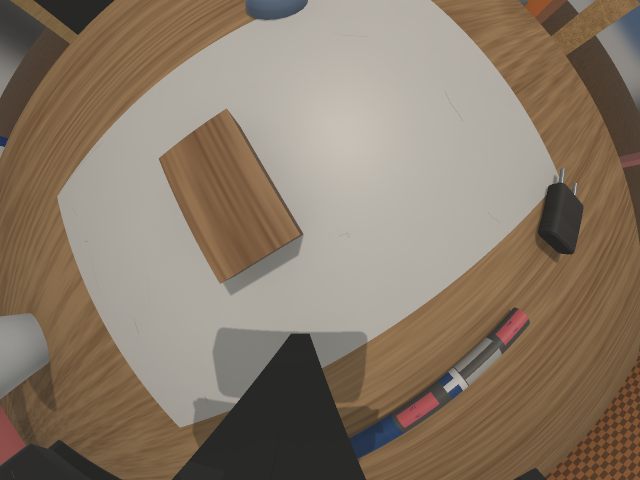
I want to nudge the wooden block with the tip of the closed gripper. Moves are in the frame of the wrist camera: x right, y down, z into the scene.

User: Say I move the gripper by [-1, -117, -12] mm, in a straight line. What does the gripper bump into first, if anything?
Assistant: The wooden block
